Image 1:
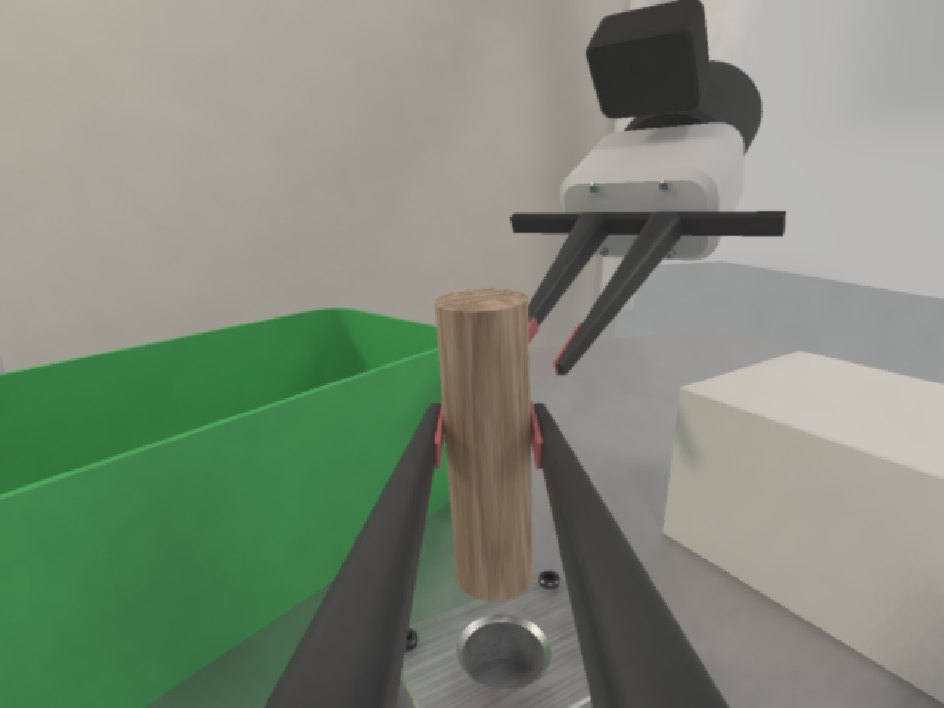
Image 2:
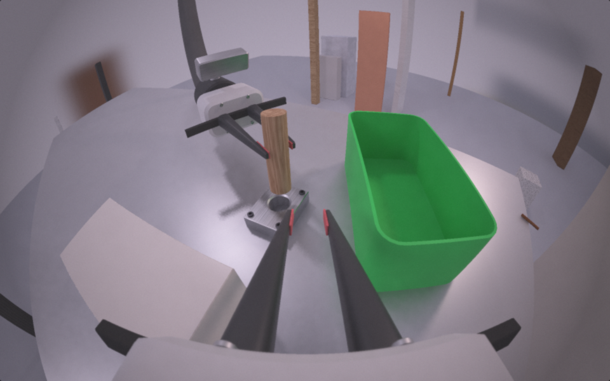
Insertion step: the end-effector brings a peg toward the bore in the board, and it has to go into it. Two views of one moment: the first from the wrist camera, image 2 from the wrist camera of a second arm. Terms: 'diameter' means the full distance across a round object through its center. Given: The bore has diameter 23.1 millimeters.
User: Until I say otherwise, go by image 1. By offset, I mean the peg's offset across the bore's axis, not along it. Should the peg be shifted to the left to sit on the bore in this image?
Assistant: No
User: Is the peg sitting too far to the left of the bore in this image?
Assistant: Yes
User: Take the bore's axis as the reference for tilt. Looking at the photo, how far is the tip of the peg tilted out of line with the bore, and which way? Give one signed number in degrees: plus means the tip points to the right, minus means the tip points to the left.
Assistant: 3°
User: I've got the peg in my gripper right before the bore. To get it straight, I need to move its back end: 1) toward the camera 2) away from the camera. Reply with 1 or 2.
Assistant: 2
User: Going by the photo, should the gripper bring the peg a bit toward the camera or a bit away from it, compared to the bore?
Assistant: A bit toward the camera, 3.7 mm.
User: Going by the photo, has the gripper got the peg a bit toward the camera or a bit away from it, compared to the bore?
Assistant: A bit away from the camera, 3.7 mm.
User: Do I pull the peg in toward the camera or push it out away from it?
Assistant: Pull it in toward the camera, 3.7 mm.
